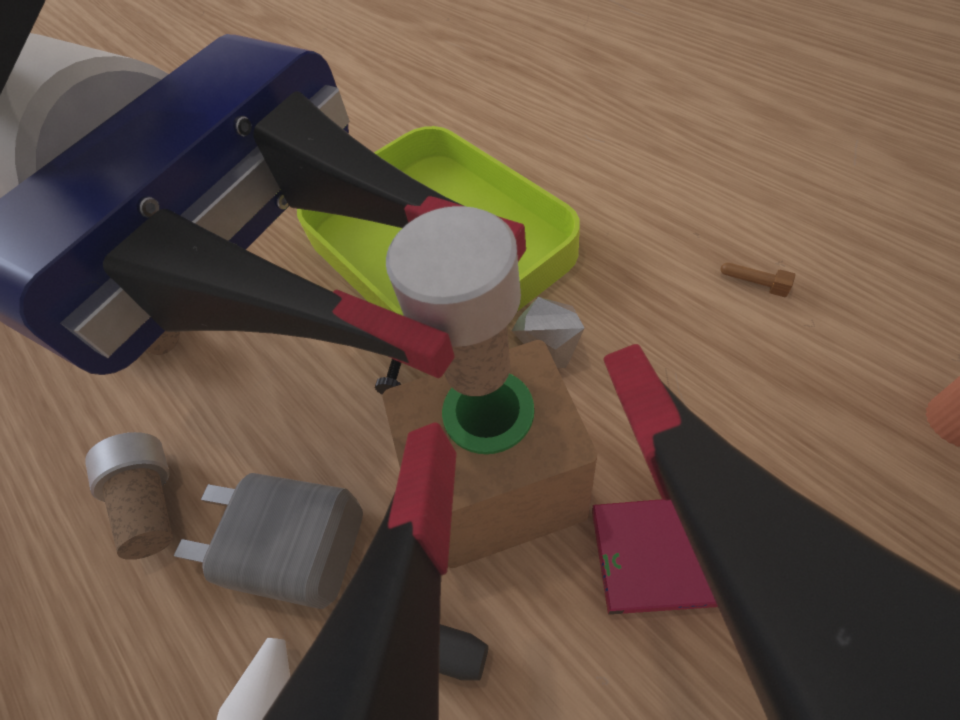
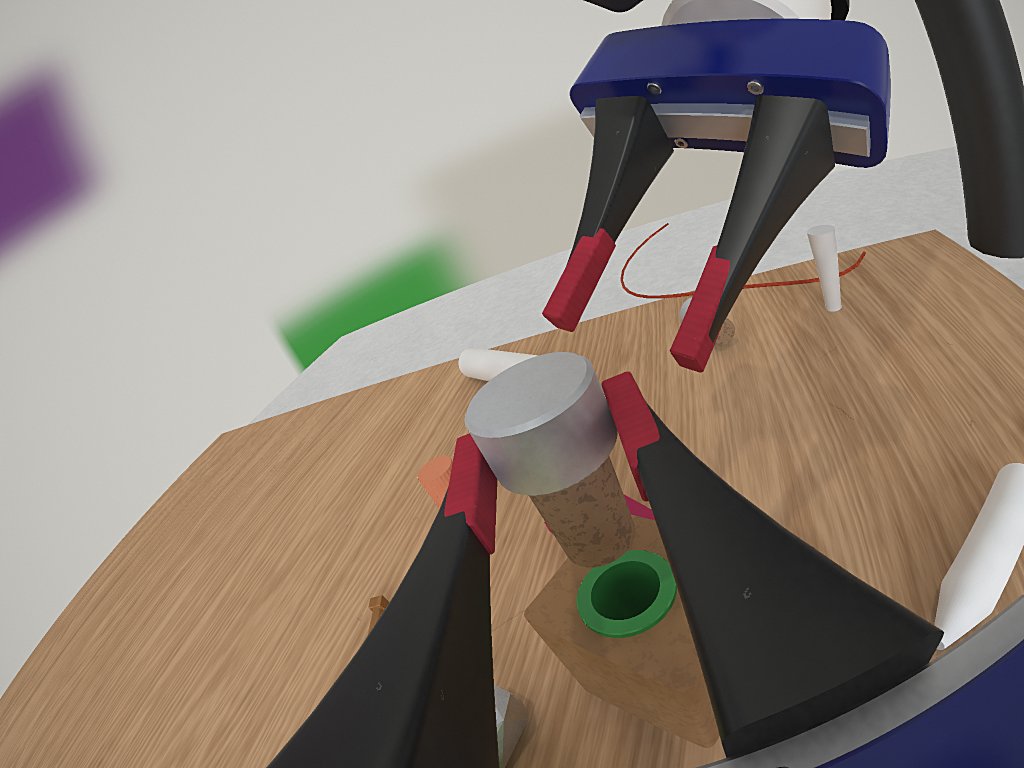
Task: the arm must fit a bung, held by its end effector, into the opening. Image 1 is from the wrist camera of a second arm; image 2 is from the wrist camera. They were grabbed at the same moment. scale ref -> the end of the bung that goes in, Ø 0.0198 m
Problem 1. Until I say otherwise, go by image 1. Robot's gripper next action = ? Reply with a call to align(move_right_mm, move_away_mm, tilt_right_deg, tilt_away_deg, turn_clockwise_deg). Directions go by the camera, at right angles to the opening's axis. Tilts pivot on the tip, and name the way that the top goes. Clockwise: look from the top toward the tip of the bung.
align(0.2, 0.0, 0, 0, 0)
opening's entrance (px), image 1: [487, 408]
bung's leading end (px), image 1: [477, 367]
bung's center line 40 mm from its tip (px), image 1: [454, 268]
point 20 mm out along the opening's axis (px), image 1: [479, 375]
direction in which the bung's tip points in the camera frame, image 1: [0.11, 0.54, 0.84]
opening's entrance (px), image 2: [624, 589]
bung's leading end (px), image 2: [599, 537]
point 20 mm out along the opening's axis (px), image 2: [604, 547]
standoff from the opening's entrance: 24.2 mm
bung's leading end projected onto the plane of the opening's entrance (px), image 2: [625, 590]
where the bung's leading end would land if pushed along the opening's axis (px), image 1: [486, 408]

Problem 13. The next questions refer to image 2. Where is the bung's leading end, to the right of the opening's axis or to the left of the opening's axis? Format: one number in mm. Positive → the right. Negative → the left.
0.1

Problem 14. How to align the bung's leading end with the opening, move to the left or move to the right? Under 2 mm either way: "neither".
neither
